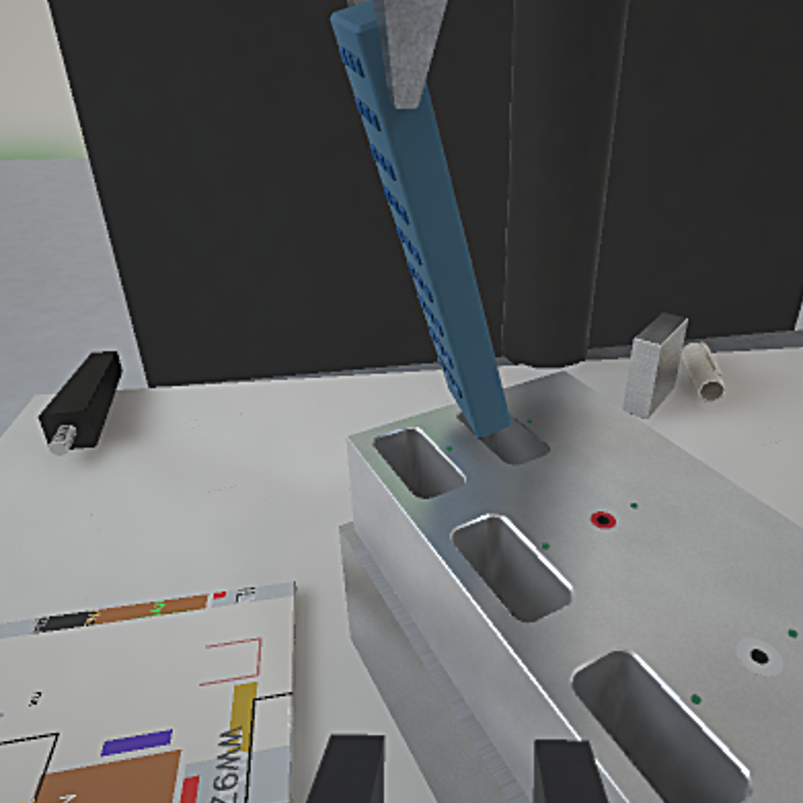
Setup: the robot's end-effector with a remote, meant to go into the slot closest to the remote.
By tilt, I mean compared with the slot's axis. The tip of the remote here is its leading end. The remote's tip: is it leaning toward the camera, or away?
away
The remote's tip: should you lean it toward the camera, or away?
toward
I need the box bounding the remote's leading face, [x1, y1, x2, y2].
[451, 377, 509, 438]
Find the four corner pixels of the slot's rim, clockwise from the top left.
(453, 413), (493, 400), (553, 451), (510, 467)
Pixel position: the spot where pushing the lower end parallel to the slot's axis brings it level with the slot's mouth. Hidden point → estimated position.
(478, 426)
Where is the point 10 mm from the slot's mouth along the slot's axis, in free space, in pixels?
(502, 406)
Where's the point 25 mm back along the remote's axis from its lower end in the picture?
(462, 349)
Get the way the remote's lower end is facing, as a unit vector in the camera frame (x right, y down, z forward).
[0.23, 0.76, 0.61]
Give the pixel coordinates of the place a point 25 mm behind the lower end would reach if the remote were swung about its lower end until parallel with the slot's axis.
(481, 340)
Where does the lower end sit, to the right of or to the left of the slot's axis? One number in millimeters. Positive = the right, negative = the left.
-8
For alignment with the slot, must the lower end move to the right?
Yes
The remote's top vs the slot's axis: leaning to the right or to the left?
Left
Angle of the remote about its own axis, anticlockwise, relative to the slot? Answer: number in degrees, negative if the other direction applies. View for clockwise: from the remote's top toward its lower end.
-12
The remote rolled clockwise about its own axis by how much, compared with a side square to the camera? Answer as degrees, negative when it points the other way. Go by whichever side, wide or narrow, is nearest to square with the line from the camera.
-11
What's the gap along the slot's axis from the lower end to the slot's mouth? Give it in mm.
8 mm
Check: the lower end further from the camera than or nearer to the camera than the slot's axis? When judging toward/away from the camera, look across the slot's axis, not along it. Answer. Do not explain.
Further
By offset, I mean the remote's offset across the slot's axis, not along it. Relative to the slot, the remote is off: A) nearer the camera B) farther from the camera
B
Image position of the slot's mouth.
(501, 431)
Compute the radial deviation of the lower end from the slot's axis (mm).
8 mm
